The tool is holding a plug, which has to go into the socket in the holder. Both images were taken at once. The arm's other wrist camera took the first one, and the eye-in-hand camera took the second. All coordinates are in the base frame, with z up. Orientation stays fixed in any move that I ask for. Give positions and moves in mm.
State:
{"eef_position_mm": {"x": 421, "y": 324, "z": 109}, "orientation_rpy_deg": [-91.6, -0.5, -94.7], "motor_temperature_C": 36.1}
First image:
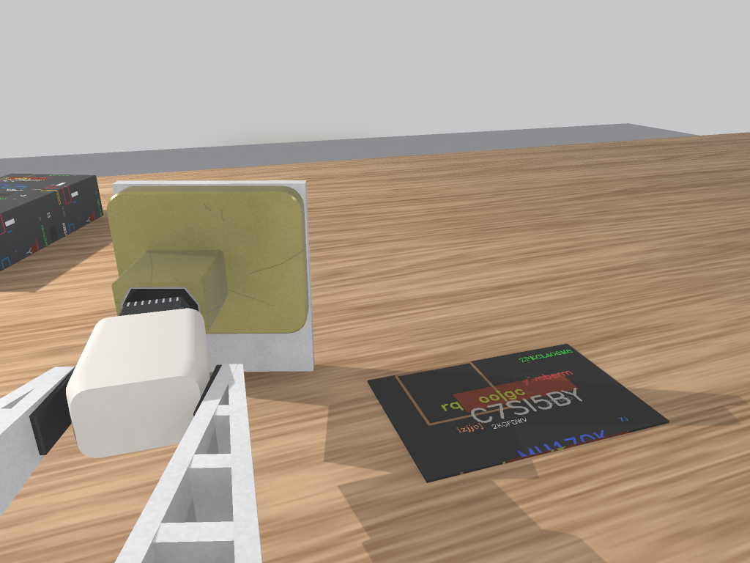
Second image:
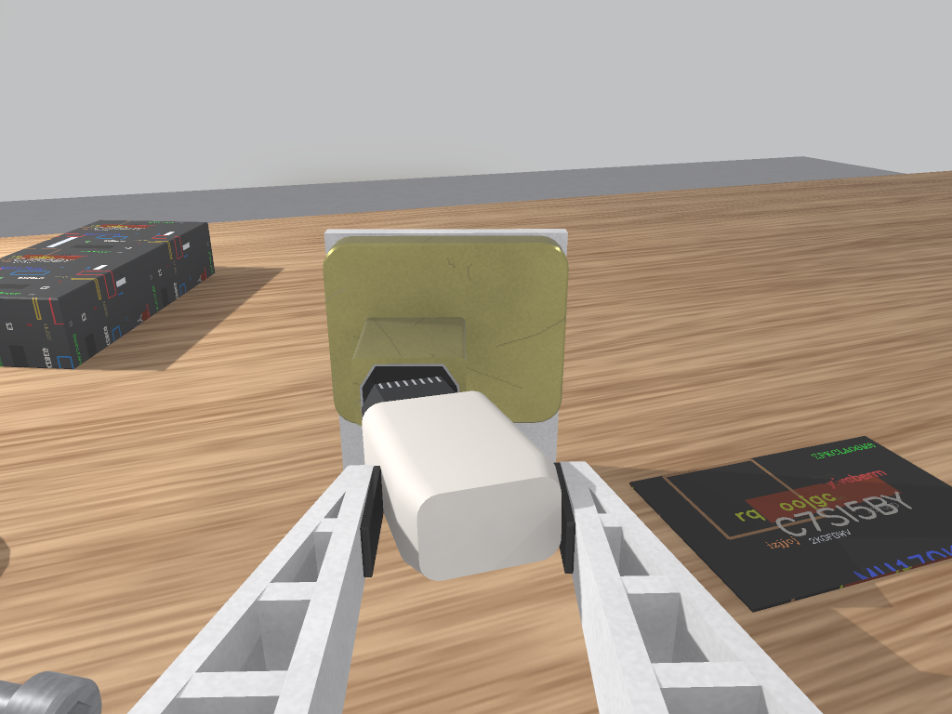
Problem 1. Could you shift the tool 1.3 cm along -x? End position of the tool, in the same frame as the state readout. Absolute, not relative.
{"x": 408, "y": 324, "z": 109}
